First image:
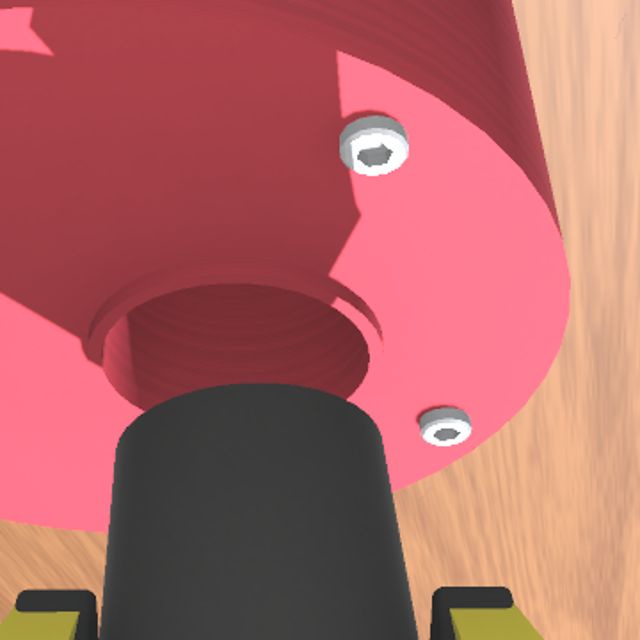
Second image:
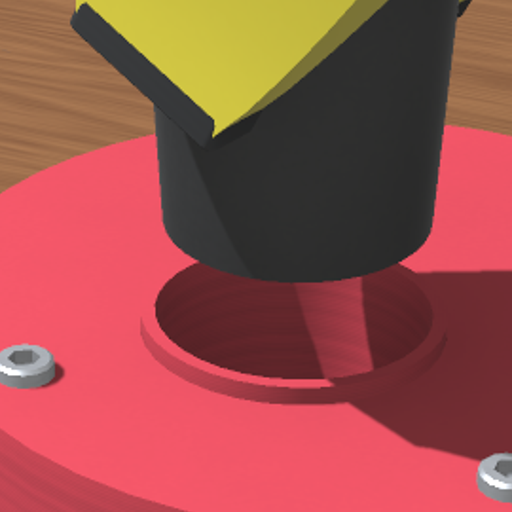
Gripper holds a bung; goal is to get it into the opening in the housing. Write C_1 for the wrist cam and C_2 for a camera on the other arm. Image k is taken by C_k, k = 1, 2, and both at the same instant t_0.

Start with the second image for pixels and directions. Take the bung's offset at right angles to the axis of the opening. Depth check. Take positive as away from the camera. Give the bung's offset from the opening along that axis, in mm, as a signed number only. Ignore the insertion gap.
-2.0
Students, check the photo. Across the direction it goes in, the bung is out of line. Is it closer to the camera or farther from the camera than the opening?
Closer
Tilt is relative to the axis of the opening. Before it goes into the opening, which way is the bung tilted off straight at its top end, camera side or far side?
Camera side
